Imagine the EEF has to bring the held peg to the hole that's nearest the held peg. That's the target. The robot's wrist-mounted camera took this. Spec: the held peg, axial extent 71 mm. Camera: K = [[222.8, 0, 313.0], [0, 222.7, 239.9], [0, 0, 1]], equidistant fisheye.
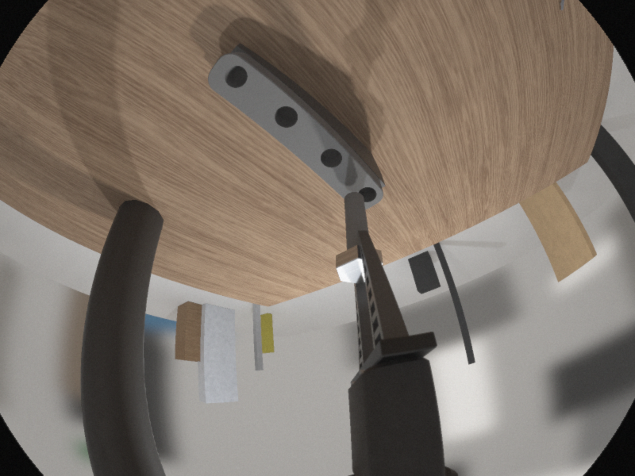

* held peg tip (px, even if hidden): (353, 197)
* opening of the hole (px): (367, 194)
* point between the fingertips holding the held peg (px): (359, 251)
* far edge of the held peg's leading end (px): (354, 203)
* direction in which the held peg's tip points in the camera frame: [0.06, -0.78, 0.62]
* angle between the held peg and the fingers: 7.3 degrees
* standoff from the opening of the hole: 8 mm
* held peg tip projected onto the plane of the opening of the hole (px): (353, 192)
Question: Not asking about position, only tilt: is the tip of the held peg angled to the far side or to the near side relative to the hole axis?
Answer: near side
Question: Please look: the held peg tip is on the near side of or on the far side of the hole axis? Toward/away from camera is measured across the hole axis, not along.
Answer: near side
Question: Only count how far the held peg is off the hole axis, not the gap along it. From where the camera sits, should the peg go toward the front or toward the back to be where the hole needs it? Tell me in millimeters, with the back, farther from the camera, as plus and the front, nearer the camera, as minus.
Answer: +5 mm
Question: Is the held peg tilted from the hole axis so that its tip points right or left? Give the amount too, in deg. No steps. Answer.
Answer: right, 0.7 degrees
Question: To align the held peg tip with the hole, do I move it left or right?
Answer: right
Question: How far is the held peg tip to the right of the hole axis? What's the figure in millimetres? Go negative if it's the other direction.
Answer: -12
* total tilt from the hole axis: 2.8 degrees
